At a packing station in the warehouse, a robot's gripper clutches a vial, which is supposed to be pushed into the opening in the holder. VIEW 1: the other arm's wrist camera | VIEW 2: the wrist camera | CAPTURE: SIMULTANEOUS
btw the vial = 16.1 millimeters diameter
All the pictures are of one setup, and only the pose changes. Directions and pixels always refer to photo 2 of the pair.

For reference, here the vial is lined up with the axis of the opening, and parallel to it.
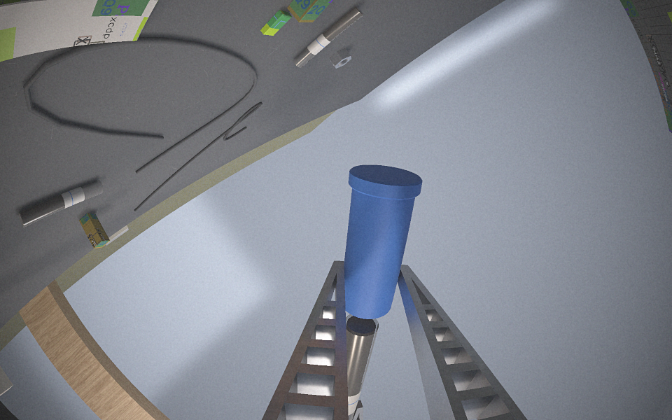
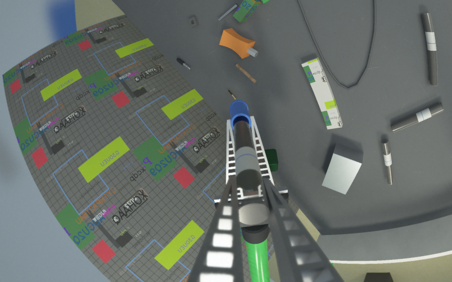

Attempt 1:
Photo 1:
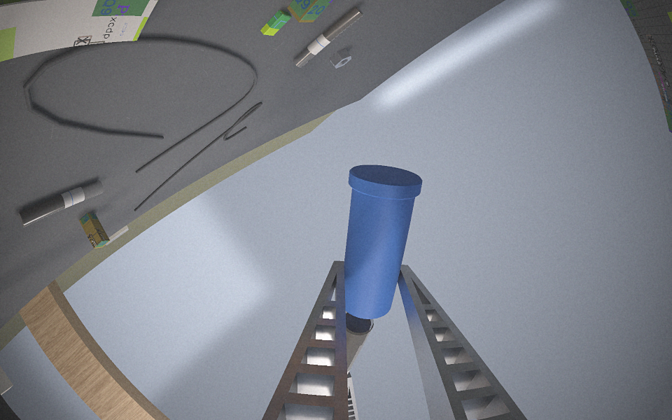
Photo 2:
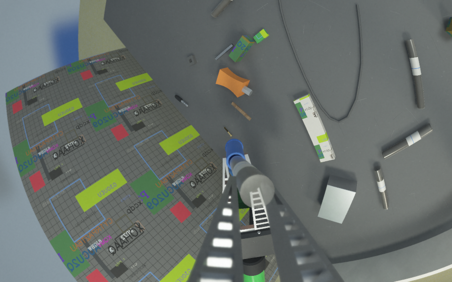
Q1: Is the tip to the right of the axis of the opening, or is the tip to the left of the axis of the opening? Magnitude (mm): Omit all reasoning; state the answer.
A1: Right, 1.2 mm

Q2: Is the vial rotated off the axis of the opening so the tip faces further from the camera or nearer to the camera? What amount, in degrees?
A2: Further, 14.7°

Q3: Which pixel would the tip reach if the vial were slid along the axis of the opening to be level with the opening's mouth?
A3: (236, 158)

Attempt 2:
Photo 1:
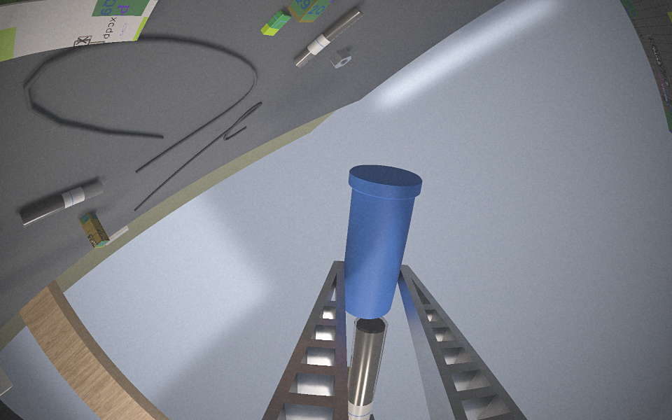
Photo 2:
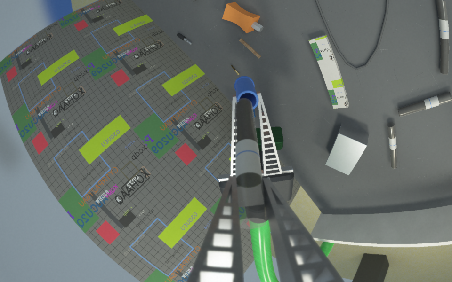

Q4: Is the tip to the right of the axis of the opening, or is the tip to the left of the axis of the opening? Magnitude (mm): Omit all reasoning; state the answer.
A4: Left, 4.8 mm

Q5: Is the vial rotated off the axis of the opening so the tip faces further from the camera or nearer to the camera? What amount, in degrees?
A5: Nearer, 9.2°

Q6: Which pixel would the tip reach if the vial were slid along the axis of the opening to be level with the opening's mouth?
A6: (242, 99)

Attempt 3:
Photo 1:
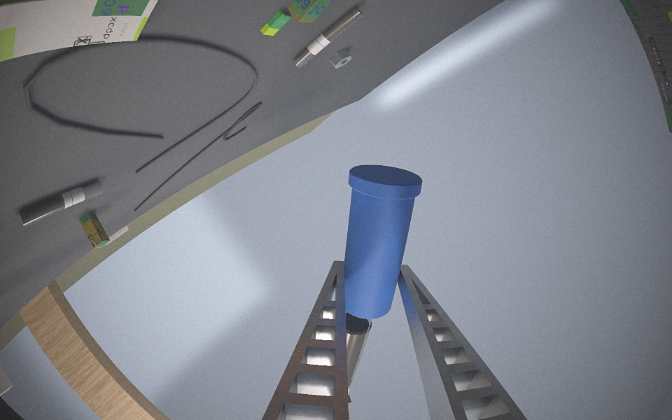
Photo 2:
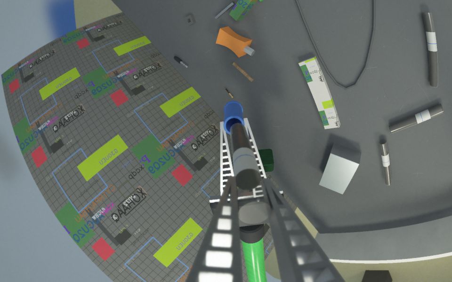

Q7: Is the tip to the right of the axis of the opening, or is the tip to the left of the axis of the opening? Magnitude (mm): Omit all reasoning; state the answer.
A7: Right, 3.6 mm

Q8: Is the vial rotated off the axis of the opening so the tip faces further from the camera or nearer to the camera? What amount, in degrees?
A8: Further, 2.9°

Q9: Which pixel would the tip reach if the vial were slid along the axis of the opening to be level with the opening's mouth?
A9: (237, 126)

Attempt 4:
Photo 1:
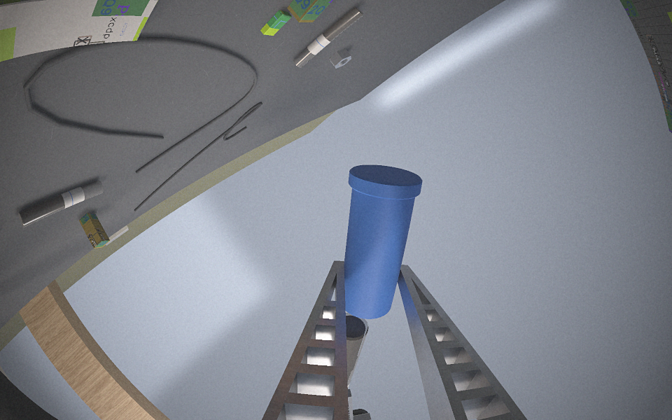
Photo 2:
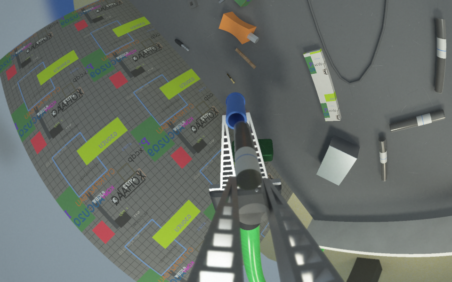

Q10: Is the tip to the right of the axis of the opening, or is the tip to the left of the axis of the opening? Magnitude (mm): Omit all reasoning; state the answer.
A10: Right, 5.1 mm

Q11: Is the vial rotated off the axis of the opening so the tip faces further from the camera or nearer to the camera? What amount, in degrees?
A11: Further, 7.7°

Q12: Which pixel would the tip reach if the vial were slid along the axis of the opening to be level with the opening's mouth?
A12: (241, 122)

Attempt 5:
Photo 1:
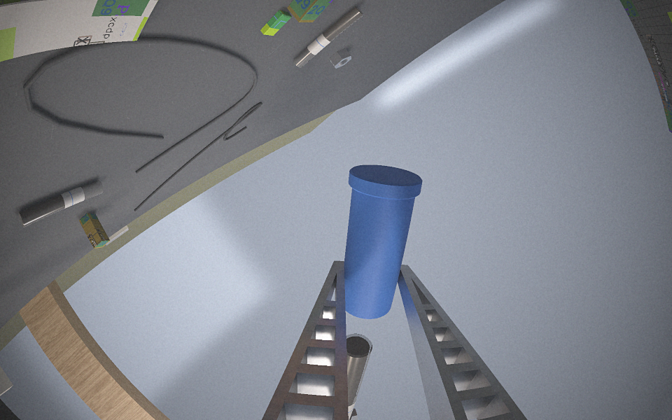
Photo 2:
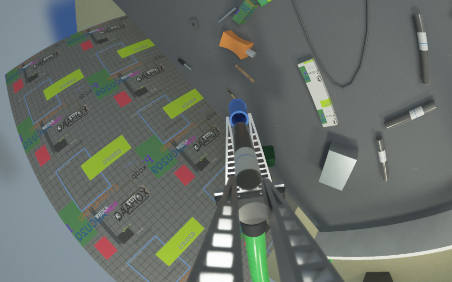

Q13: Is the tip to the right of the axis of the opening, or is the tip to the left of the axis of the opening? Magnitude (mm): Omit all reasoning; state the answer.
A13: Right, 0.2 mm

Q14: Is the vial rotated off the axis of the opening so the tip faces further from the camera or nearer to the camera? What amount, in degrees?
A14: Further, 0.8°

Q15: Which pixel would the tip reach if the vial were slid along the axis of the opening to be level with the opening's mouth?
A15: (239, 119)
